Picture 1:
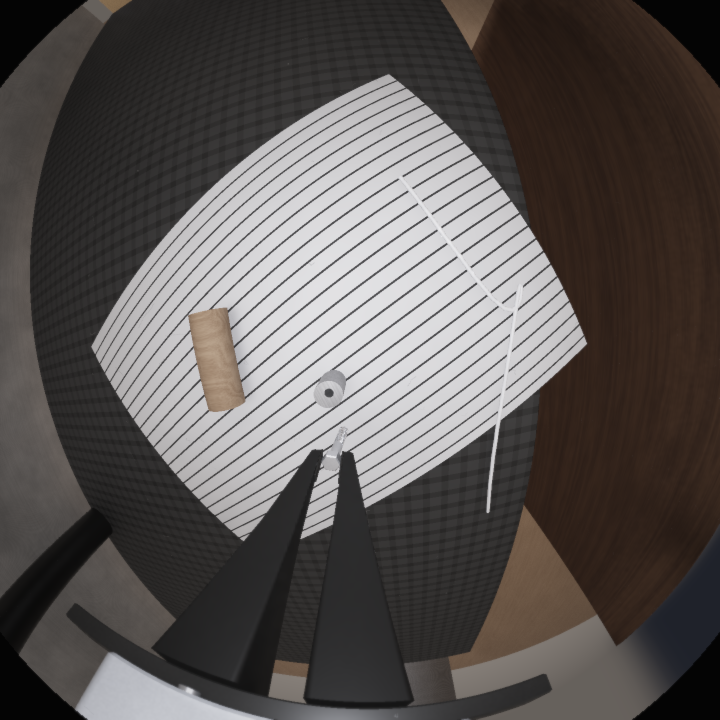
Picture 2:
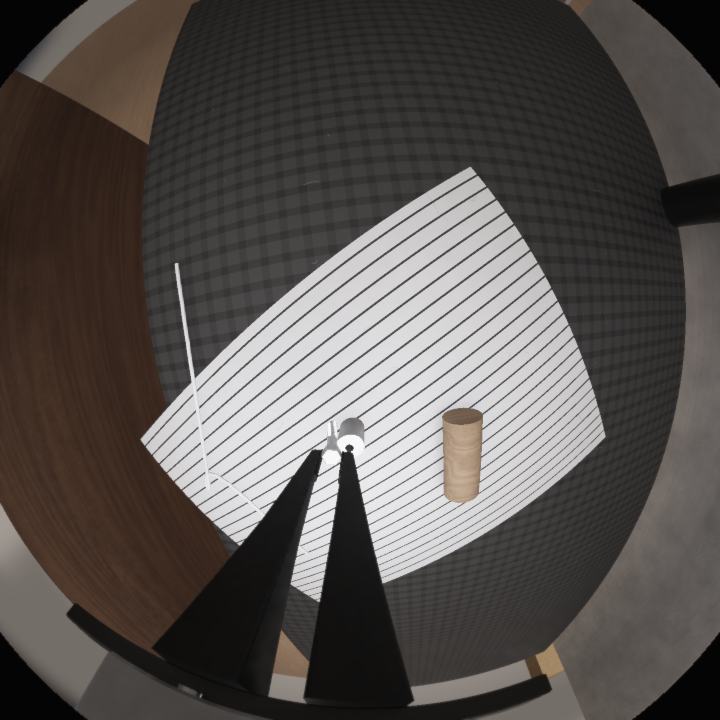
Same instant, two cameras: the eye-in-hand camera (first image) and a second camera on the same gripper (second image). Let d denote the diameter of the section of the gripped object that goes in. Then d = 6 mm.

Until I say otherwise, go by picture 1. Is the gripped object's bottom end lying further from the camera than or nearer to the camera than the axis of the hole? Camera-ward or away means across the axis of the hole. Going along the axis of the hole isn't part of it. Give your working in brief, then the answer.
Picture 1: tip at (343, 430), hole at (329, 393)
Picture 2: tip at (332, 424), hole at (349, 448)
Let g be the gap along the axis, d the offset away from picture 1's camera, and s the offset to the right in picture 1
s ≈ 15.7 mm
In picture 1 it looks 18.9 mm out along the axis: 0.33 g + 0.94 d - 0.12 s = 18.9
In picture 2 it looks -14.1 mm out along the axis: 0.49 g - 0.86 d - 0.14 s = -14.1
Solving: g = 9.0 mm, d = 19.0 mm
Answer: Further

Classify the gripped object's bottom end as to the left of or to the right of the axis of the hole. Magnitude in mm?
15.7 mm right

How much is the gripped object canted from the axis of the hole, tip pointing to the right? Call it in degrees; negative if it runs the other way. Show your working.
Tip at (343, 430)
30 mm back along its center line: (335, 452)
If it were straight, that would be at (340, 453)
The difference has a component of 4.9 px to the left
At about 1.8 px/mm, that's 4.9 / 1.8 = 2.7 mm
Its tail end leans asin(2.7 / 30) = 5° that way, so its tip points to the right
Answer: 5
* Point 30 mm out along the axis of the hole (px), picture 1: (322, 409)
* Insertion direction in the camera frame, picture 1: [0.02, -0.20, 0.98]
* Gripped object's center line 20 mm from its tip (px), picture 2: (332, 438)
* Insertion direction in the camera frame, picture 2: [0.02, -0.20, 0.98]
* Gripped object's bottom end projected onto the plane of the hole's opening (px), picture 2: (334, 418)
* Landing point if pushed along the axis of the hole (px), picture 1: (344, 424)
